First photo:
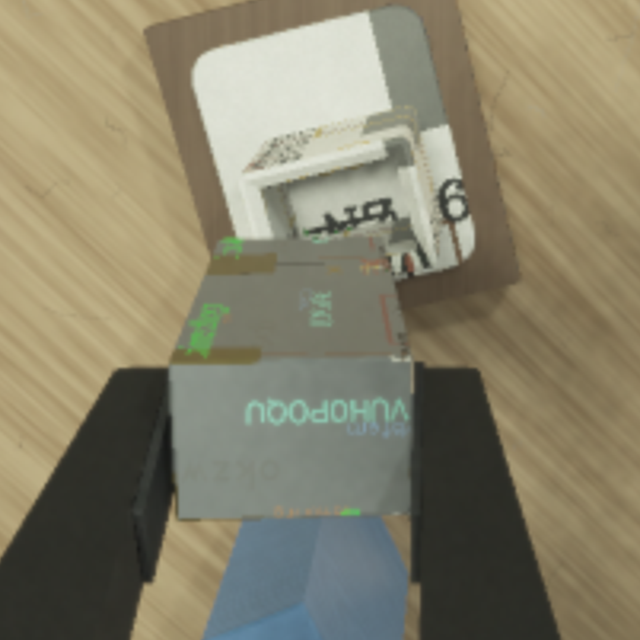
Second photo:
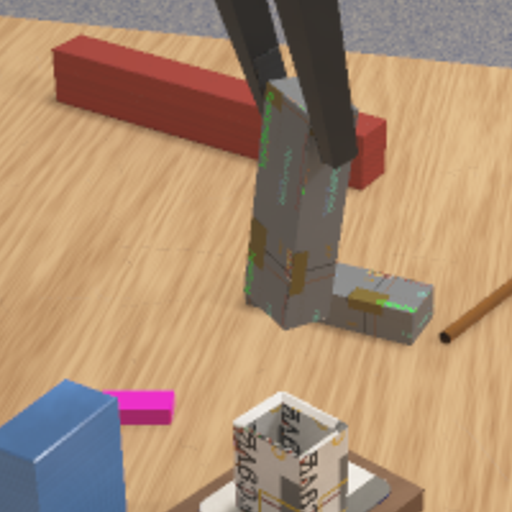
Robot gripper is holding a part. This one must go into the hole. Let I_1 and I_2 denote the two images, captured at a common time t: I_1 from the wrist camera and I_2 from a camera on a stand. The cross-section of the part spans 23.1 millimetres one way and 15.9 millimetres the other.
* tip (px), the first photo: (302, 293)
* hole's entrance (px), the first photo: (338, 221)
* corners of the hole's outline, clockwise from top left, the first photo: (257, 190), (393, 157), (417, 252), (283, 283)
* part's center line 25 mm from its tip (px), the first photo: (300, 330)
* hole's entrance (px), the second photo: (290, 423)
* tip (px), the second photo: (285, 305)
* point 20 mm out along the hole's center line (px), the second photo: (290, 373)
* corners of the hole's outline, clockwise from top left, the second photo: (245, 420), (281, 397), (336, 425), (300, 450)
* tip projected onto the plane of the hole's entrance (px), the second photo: (287, 421)
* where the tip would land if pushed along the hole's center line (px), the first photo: (329, 223)
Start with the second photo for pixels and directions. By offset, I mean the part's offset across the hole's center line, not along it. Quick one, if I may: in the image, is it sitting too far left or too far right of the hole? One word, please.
left
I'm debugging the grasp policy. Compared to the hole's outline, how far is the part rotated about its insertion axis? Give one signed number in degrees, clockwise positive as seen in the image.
14°
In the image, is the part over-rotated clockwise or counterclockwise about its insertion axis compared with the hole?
clockwise
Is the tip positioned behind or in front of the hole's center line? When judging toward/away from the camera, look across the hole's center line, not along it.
behind
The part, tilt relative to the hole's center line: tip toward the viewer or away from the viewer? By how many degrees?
2° away
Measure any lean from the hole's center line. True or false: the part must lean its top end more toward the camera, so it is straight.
False
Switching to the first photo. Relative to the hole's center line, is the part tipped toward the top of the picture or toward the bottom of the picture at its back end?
up
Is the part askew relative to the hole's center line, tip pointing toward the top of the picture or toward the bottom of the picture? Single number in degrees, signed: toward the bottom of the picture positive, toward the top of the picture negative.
4
